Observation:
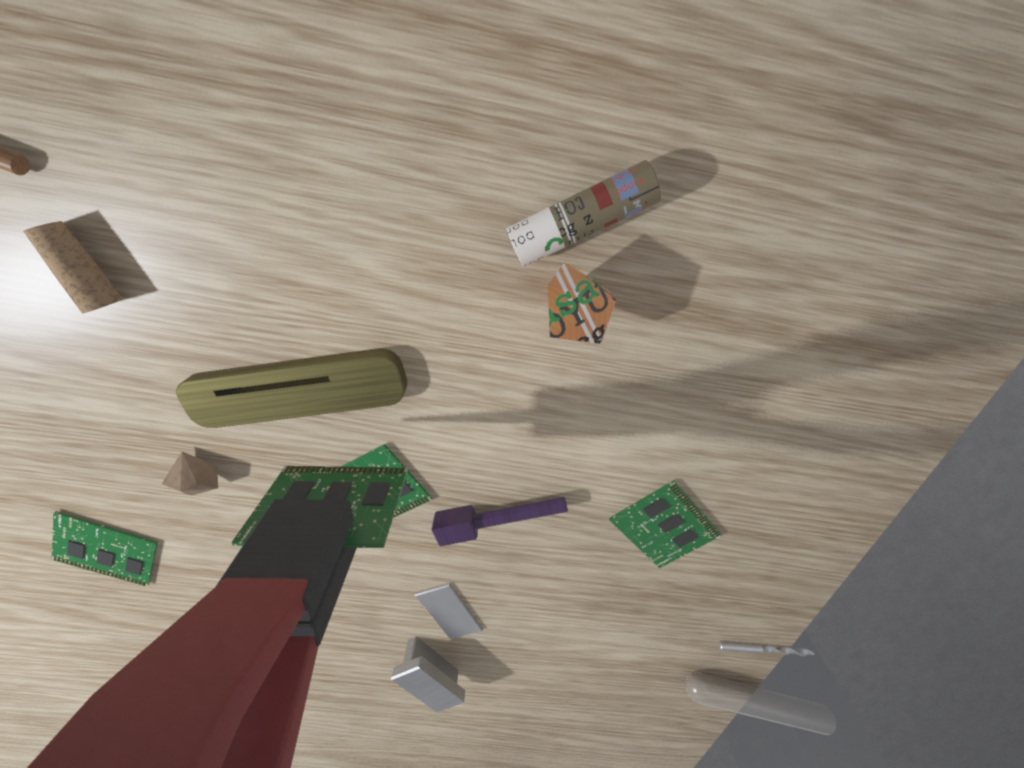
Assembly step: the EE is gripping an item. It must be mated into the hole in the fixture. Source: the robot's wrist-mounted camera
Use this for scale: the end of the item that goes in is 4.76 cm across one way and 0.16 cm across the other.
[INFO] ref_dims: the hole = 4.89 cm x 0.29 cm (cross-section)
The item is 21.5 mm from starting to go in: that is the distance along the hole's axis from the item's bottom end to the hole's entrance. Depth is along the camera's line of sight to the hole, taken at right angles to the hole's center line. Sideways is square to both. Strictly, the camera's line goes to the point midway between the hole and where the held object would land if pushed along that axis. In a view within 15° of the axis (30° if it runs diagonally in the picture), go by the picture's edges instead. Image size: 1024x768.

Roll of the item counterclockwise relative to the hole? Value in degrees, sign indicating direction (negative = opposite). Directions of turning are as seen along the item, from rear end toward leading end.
-10
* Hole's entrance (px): (271, 386)
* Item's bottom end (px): (347, 467)
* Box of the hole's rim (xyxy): [212, 375, 330, 396]
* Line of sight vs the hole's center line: 39°
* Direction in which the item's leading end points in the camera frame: [-0.01, -0.47, 0.88]
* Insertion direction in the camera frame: [-0.01, -0.47, 0.88]
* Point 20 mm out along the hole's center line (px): (245, 412)
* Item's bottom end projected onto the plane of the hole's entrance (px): (363, 436)
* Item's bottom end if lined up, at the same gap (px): (243, 414)
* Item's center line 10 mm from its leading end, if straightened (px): (338, 485)
